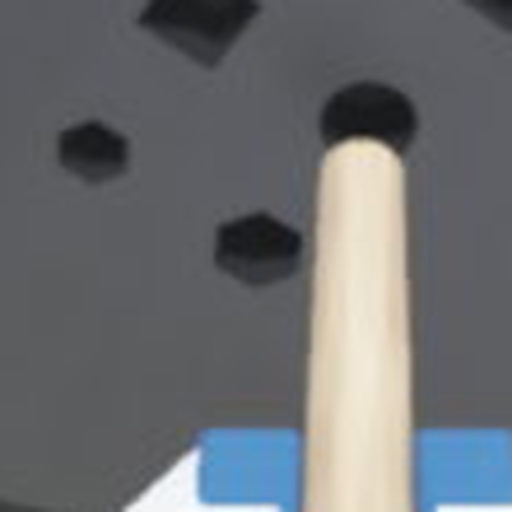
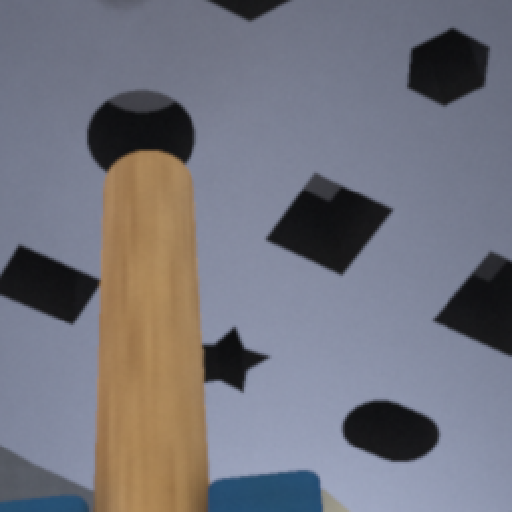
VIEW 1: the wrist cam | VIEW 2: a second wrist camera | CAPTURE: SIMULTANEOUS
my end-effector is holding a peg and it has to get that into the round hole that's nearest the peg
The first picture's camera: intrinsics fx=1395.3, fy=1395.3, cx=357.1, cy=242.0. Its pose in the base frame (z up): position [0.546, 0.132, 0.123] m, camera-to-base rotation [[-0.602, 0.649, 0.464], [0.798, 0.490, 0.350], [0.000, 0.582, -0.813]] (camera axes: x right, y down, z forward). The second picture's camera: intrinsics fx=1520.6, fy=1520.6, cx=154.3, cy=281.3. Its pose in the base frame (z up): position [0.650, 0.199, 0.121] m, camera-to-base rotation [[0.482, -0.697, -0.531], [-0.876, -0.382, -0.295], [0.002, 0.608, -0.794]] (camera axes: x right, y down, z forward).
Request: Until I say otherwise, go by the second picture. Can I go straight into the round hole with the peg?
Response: Yes. It's lined up and straight, so slide it straight in.
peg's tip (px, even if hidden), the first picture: (361, 170)
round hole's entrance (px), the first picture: (368, 125)
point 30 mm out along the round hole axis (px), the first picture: (371, 351)
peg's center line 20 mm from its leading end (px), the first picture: (359, 325)
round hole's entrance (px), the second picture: (141, 137)
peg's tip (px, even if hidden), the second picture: (148, 182)
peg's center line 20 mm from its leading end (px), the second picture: (150, 356)
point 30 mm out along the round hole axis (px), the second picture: (139, 394)
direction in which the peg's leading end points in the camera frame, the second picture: [-0.01, -0.61, 0.79]
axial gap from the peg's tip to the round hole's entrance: 6.8 mm
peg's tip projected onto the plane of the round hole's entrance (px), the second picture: (148, 133)
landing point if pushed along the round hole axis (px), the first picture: (361, 127)
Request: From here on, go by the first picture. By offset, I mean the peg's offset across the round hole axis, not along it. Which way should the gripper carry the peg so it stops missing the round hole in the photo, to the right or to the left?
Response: It should carry it to the right.
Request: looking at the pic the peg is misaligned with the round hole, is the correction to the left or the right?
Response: to the right
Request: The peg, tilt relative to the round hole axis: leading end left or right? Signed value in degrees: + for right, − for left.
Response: 0.4
